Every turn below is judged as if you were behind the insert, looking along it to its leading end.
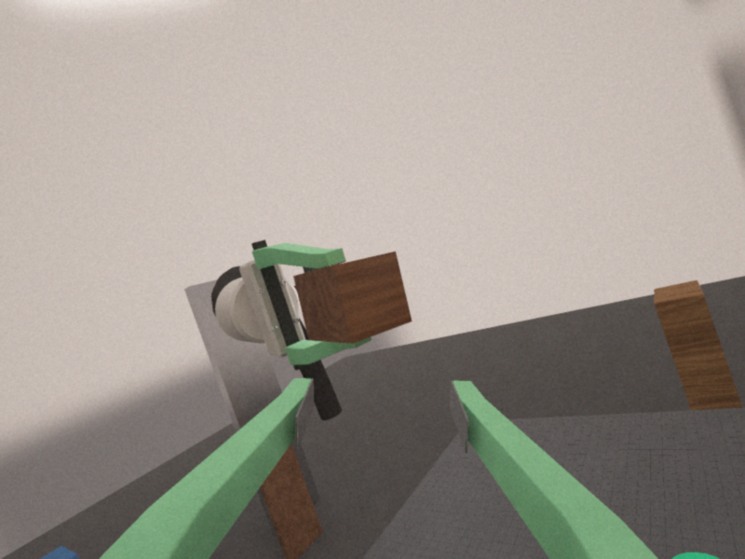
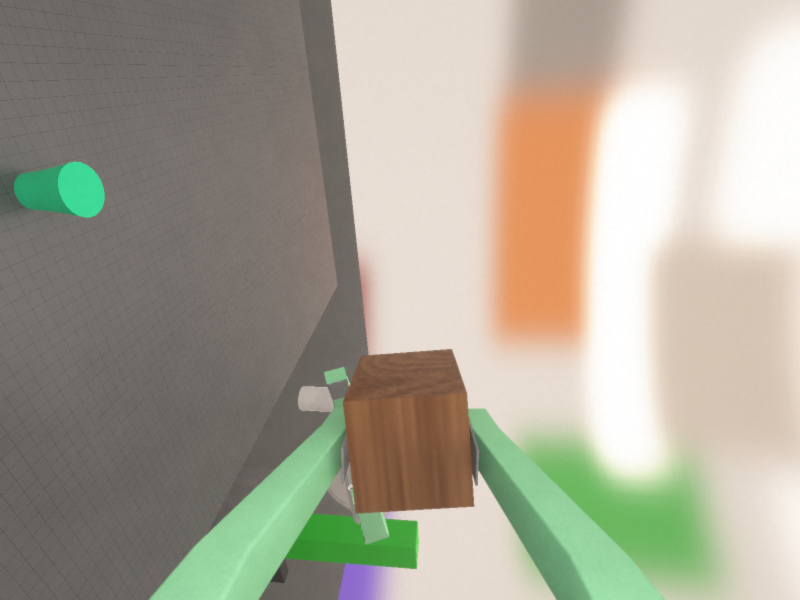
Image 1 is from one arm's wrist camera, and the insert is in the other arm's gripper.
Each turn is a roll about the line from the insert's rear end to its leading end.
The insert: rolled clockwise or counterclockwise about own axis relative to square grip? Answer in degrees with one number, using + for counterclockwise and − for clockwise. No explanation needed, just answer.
5
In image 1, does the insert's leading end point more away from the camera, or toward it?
Toward
